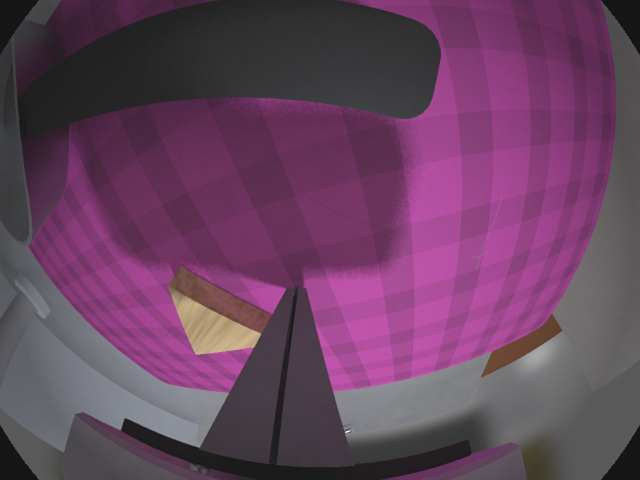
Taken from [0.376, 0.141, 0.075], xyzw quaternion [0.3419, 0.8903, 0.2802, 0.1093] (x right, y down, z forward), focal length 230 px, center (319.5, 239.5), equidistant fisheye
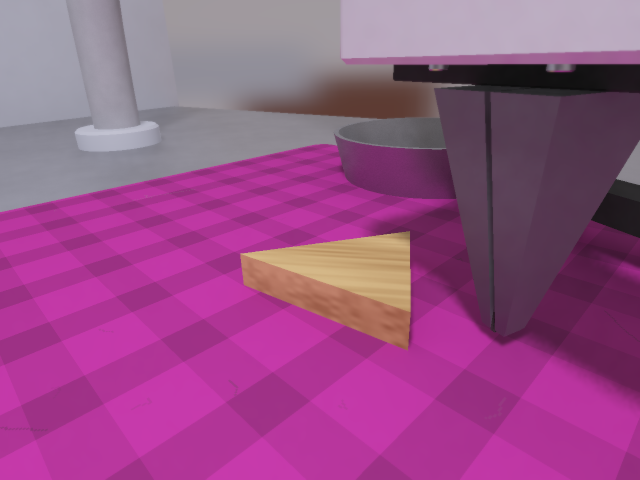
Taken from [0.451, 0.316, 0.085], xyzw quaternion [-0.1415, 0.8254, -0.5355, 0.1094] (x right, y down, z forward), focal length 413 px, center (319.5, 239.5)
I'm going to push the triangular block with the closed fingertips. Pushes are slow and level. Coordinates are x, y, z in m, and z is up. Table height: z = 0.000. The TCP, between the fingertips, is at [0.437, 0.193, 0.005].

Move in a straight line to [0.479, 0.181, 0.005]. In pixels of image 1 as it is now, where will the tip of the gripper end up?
[229, 313]

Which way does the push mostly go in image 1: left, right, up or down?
left

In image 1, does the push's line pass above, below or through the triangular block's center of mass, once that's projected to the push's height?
Through it

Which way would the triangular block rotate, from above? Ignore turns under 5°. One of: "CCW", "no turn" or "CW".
no turn

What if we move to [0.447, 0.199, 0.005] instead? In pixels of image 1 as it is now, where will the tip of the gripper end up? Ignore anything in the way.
[290, 307]

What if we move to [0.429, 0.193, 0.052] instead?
[305, 389]

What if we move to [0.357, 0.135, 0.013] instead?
[360, 38]

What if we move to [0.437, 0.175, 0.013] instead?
[262, 284]
